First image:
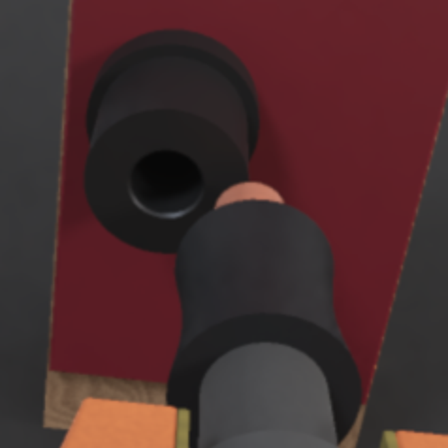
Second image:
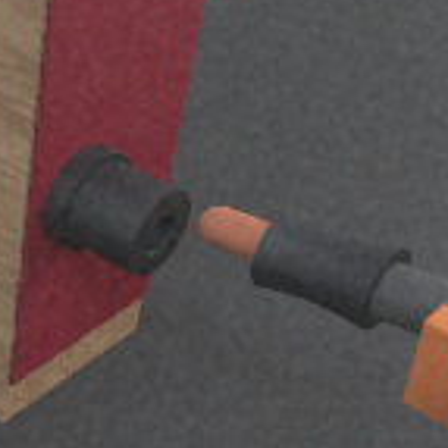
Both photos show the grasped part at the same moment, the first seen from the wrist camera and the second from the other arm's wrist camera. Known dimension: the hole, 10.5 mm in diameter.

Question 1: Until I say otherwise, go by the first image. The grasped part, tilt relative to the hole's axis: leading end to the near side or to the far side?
far side
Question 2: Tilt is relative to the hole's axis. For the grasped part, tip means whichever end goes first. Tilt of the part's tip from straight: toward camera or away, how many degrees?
Away, 5°
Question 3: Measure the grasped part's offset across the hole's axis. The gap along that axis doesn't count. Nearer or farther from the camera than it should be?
farther
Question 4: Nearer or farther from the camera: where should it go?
nearer
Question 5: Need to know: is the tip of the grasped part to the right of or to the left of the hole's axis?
right
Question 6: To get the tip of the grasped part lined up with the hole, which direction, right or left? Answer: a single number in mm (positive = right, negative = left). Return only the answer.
-12
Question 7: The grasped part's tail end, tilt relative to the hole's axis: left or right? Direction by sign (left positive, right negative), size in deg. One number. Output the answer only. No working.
-1
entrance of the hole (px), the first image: (166,184)
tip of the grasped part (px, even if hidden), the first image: (249,208)
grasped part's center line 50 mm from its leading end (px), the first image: (266,428)
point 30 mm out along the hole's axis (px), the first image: (152,305)
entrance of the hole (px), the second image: (160,234)
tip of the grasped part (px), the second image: (207,221)
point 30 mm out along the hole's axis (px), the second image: (270,289)
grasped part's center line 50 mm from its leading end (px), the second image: (410,299)
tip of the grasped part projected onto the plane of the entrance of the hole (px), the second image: (190,213)
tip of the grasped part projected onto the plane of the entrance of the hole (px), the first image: (248,191)
